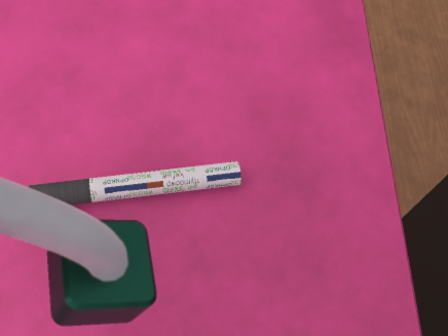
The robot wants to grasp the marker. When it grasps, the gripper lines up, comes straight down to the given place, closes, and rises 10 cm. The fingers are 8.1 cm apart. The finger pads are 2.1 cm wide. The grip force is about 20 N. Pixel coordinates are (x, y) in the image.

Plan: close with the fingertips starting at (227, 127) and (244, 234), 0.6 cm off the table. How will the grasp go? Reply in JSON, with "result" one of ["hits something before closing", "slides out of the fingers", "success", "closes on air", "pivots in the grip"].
{"result": "success"}
